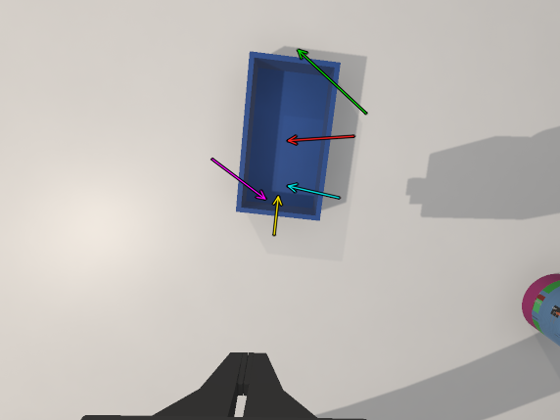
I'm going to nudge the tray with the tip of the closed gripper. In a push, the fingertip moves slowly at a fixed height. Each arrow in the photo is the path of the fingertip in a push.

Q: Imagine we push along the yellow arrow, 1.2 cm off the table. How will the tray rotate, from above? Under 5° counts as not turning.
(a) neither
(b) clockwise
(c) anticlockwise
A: a
